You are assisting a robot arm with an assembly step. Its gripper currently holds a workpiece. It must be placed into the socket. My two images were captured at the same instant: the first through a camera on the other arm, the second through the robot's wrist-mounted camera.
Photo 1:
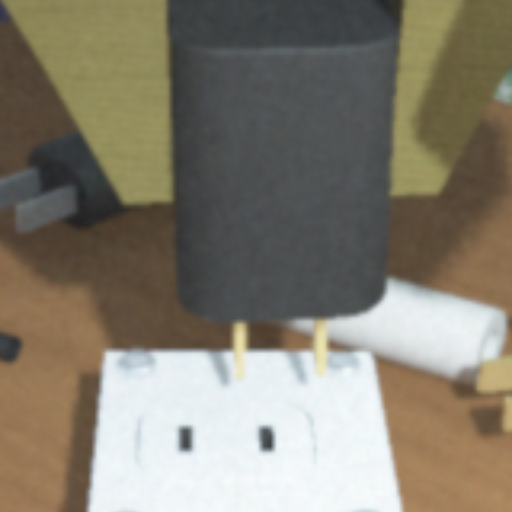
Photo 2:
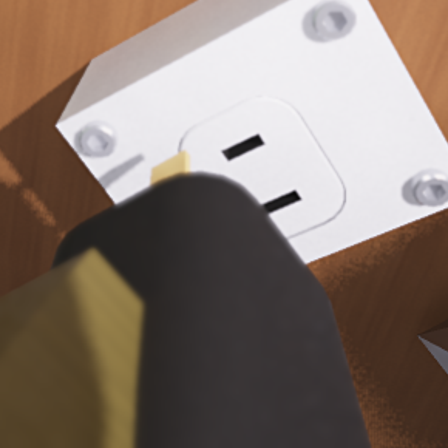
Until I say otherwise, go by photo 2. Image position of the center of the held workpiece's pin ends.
(193, 189)
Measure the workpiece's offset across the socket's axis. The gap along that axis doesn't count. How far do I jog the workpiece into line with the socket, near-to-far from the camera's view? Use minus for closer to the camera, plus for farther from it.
+3.3 mm
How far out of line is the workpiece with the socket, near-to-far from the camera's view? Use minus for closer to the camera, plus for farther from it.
-3.3 mm
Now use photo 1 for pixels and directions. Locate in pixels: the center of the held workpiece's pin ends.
(279, 368)
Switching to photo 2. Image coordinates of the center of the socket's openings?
(261, 175)
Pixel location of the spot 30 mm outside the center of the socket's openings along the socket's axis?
(277, 344)
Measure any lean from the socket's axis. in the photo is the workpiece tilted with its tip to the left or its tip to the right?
left
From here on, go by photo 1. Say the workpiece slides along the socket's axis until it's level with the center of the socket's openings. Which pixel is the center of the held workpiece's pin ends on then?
(277, 410)
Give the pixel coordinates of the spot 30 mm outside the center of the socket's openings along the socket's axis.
(229, 271)
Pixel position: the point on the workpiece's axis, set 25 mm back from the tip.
(279, 233)
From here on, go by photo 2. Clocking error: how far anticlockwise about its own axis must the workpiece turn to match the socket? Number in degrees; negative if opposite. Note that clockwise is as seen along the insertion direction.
-2
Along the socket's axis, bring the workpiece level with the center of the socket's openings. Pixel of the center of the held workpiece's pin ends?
(196, 157)
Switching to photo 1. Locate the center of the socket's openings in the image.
(226, 438)
